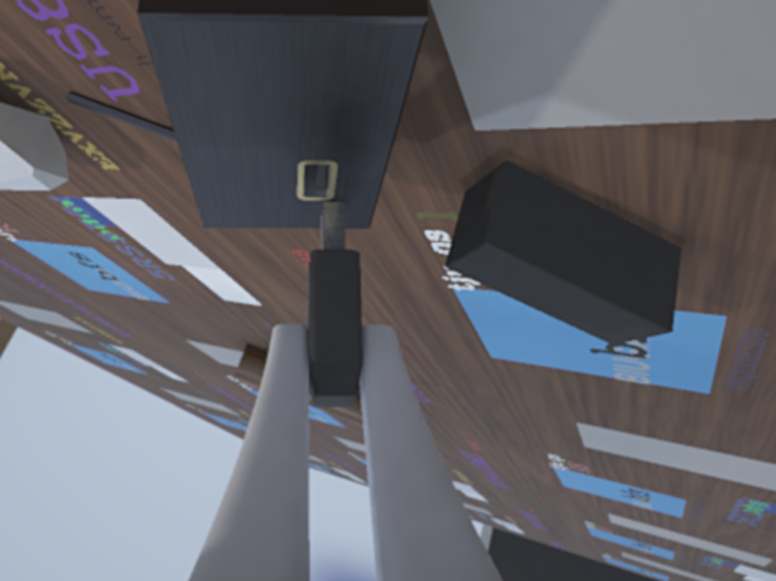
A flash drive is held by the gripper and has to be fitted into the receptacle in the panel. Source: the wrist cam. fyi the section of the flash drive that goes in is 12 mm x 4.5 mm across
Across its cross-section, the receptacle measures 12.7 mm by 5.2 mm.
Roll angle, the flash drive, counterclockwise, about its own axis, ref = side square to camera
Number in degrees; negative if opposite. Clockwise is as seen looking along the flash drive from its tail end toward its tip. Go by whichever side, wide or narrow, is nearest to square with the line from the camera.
-4
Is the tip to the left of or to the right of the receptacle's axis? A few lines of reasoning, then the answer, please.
Tip at (332, 213), receptacle at (316, 181)
Gap along the axis ≈ 0.2 mm
Pushed straight in, it lands at (332, 212)
Its miss has a component of 14.7 px right
Scale that way ≈ 4.81 px/mm
Offset = 14.7 / 4.81 = 3.1 mm
So: Right
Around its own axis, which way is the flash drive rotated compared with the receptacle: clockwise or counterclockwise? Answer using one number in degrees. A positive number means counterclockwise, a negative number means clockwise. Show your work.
Across its tip, its midline runs from (321, 213) to (342, 214)
Matched to the receptacle, that would run from (321, 213) to (342, 214)
So it's rolled about 0°
So: 0
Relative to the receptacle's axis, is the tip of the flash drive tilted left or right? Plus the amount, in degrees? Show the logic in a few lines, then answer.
Tip at (332, 213)
30 mm back along its center line: (333, 348)
If it were straight, that would be at (335, 348)
The difference has a component of 2.1 px left
At about 5.03 px/mm, that's 2.1 / 5.03 = 0.4 mm
Its tail end leans asin(0.4 / 30) = 1° that way, so its tip points right
So: Right, 1°
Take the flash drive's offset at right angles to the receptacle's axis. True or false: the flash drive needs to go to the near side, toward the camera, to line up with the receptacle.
True
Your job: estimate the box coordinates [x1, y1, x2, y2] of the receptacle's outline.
[302, 163, 331, 197]
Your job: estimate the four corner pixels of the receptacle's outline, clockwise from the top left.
(304, 163), (331, 164), (328, 197), (302, 197)
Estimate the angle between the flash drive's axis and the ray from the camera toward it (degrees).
63°
